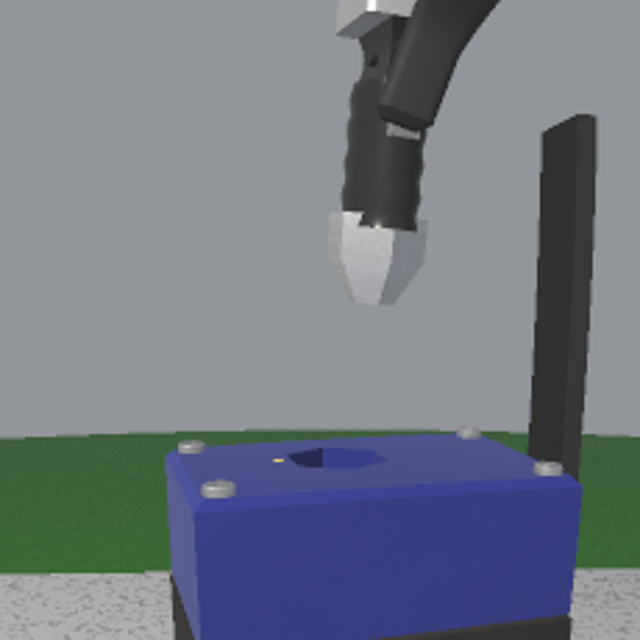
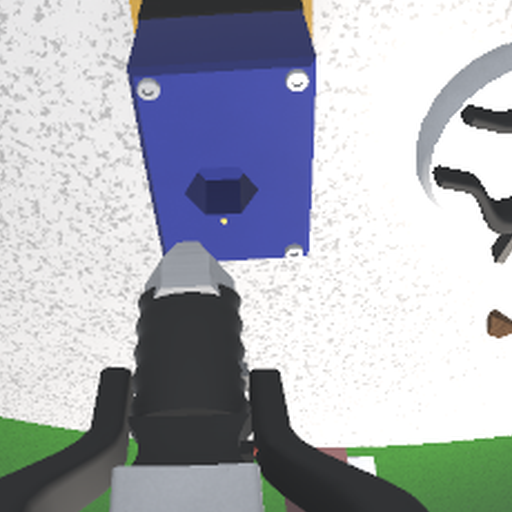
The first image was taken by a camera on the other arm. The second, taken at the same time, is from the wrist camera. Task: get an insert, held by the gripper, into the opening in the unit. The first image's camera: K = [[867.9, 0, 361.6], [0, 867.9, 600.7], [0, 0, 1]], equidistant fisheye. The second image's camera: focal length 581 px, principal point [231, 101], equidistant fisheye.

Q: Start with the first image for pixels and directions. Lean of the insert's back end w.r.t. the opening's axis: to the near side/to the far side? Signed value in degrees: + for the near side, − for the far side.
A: 1

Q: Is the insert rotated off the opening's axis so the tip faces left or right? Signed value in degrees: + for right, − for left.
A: -4

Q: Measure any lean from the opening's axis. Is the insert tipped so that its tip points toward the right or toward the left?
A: Its tip points toward the left.

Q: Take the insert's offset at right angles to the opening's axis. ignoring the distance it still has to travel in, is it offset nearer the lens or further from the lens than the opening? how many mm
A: further from the lens, 10.4 mm

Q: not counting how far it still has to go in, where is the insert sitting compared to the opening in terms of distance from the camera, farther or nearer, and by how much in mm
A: farther, 10.4 mm
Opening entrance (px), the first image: [336, 457]
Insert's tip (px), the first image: [371, 303]
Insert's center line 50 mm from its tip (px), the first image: [390, 83]
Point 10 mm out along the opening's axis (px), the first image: [337, 412]
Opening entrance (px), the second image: [221, 191]
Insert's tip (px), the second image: [189, 253]
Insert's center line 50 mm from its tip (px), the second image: [189, 430]
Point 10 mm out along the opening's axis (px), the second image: [221, 215]
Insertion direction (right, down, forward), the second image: [-0.02, -0.56, 0.83]
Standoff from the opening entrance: 33.1 mm
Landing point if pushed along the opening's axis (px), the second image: [193, 168]
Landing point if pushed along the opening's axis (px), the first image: [368, 448]
